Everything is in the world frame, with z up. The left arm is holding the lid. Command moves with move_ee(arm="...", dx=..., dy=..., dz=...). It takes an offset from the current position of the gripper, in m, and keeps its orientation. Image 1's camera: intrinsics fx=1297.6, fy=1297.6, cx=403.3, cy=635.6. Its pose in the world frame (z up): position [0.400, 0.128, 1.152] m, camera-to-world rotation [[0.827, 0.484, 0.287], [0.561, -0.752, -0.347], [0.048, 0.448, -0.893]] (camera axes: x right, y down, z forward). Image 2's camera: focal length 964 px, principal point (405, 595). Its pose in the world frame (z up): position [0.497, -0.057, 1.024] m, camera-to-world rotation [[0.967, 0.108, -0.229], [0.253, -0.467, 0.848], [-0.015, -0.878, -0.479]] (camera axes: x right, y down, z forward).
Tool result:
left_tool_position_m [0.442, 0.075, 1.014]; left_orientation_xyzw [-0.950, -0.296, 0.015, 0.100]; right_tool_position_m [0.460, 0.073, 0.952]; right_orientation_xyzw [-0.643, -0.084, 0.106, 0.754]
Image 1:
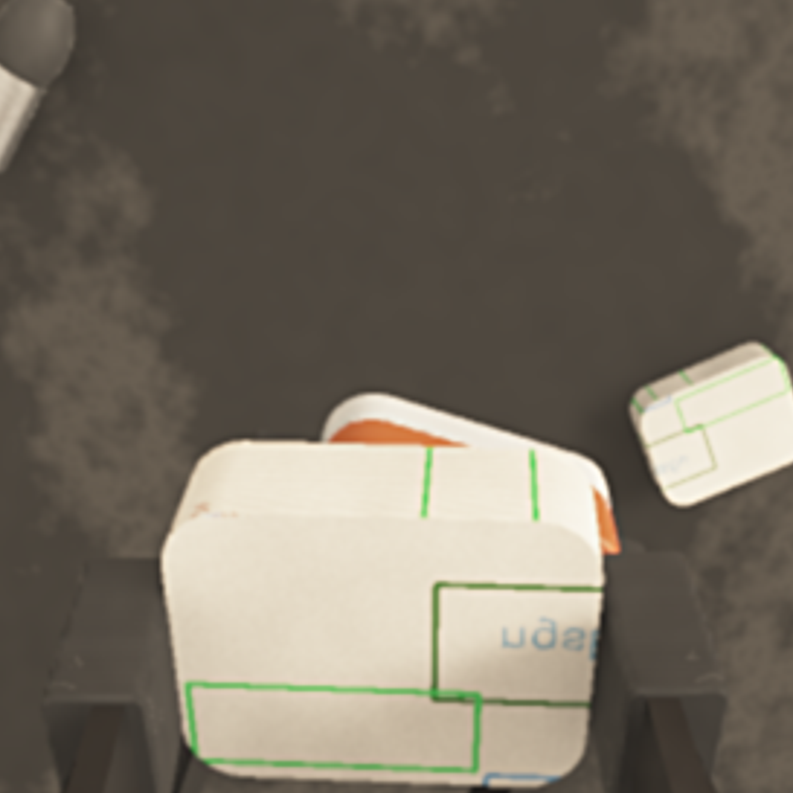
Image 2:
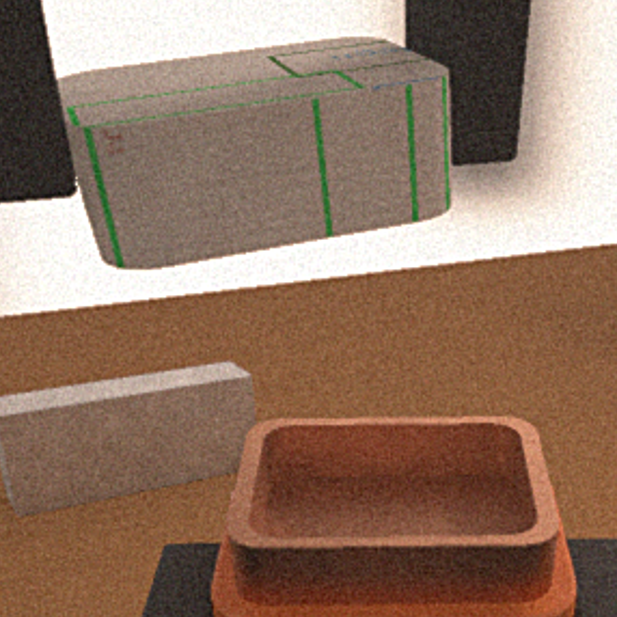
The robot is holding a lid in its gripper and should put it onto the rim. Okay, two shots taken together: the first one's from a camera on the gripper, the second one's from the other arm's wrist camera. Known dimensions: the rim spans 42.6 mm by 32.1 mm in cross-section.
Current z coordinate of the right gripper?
0.952 m
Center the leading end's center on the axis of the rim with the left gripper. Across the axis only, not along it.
move_ee(arm="left", dx=0.024, dy=-0.020, dz=-0.005)
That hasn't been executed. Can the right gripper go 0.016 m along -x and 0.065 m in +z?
move_ee(arm="right", dx=-0.016, dy=0.000, dz=0.065)
